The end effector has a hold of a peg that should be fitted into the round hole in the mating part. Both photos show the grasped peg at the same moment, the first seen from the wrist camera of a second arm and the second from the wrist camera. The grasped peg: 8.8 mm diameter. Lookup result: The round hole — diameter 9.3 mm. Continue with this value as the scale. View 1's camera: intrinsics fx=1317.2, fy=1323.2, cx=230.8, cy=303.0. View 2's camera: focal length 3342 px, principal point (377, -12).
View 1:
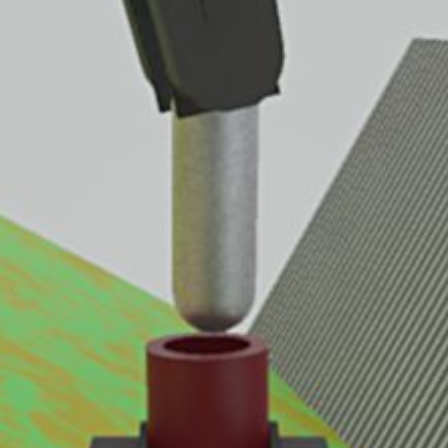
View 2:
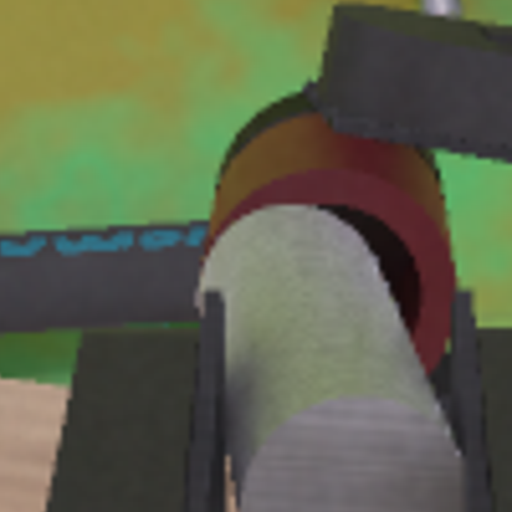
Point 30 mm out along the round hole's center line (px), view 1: (201, 48)
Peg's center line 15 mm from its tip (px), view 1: (214, 189)
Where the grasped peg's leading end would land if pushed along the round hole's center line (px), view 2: (284, 271)
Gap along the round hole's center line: 1 mm
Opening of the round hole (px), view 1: (206, 344)
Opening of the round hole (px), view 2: (328, 295)
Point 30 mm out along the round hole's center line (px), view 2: (326, 470)
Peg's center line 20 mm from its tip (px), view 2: (316, 379)
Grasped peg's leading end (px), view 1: (213, 330)
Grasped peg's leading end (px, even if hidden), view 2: (284, 276)
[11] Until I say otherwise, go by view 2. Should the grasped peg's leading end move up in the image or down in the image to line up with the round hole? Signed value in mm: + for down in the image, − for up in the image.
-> +1
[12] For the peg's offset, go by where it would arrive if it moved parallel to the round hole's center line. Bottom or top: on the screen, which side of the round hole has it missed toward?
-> top
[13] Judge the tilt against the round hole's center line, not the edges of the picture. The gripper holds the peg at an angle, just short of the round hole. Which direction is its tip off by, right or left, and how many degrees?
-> Left, 5 degrees
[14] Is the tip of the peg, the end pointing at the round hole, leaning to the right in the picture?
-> No
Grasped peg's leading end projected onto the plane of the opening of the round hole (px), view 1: (213, 339)
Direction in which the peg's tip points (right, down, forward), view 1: [-0.01, 0.96, 0.27]
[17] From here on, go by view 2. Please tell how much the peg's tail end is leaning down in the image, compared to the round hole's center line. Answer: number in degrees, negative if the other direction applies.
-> 0
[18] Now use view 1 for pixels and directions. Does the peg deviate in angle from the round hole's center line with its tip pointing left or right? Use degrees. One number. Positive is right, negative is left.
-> -1
